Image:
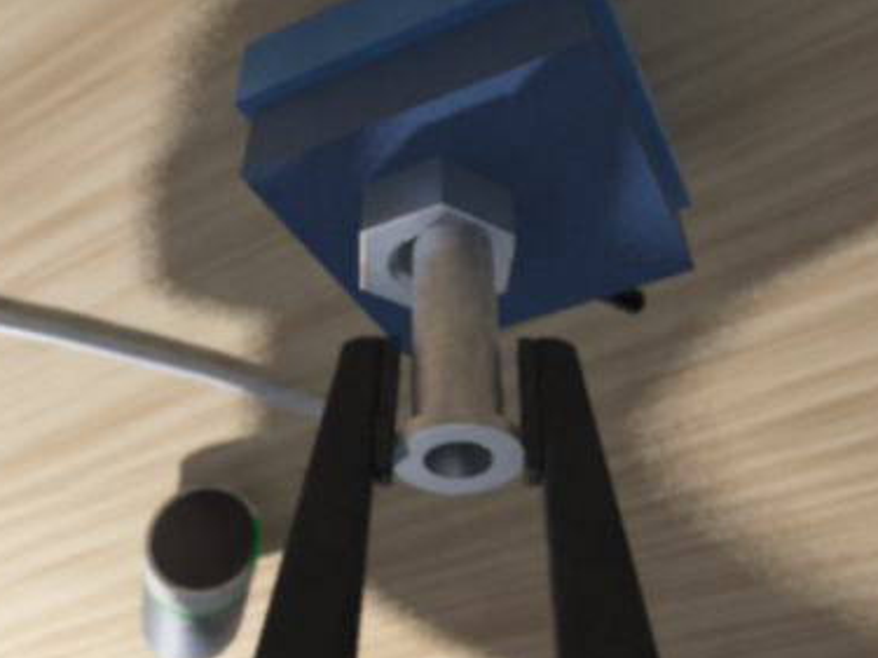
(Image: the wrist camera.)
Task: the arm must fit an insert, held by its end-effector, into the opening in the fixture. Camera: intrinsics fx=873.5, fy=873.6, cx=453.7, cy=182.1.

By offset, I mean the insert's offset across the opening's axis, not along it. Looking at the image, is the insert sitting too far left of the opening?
No

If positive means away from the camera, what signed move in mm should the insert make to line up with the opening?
+4 mm

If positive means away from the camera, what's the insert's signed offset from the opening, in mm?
-4 mm

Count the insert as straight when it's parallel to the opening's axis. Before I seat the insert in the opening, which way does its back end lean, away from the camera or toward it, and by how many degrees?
Toward the camera, by 2 degrees.

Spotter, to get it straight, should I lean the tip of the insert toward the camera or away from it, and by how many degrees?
Toward the camera, 2°
